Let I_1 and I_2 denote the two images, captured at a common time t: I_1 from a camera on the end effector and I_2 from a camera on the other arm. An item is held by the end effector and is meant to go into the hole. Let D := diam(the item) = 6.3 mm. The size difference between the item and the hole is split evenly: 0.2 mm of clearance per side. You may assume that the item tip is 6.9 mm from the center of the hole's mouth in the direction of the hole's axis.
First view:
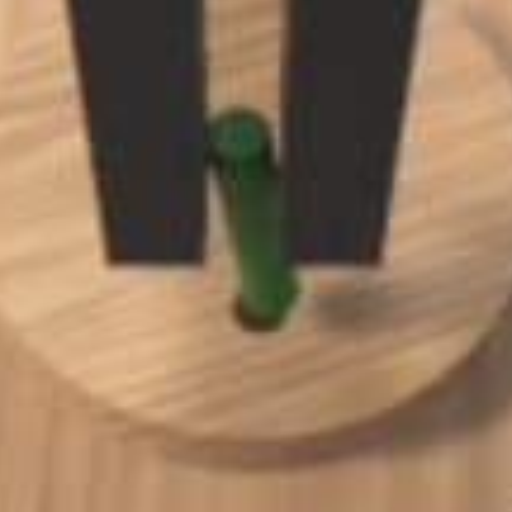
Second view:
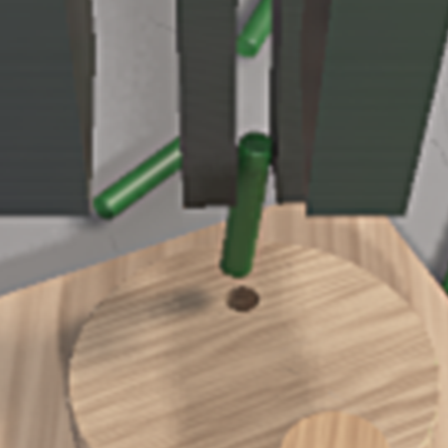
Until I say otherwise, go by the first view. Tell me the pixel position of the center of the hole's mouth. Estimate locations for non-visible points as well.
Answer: (260, 308)
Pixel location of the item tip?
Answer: (271, 292)
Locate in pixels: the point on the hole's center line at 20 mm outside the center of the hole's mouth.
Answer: (262, 218)
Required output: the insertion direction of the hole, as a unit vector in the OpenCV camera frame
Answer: [0.00, 0.44, 0.90]
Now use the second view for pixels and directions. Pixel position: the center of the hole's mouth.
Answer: (242, 299)
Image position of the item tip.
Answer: (235, 267)
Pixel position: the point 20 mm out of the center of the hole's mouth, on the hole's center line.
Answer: (242, 223)
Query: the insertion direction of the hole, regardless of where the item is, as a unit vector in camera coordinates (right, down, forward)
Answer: [0.01, 0.69, 0.73]
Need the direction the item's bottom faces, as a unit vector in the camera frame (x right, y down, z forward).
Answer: [-0.10, 0.68, 0.72]
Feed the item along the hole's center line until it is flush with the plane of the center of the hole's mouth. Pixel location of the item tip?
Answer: (235, 293)
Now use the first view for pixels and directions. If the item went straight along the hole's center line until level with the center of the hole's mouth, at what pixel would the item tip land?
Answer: (271, 321)
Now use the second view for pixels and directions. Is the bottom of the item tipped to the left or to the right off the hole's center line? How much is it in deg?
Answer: Left, 7°
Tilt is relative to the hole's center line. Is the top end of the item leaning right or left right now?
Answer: Right
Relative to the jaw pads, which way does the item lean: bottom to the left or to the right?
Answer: Left
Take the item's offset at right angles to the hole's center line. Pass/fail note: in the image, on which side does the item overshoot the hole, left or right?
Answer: Left
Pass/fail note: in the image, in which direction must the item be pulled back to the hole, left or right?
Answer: Right
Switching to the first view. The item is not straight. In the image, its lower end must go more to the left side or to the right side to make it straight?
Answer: left
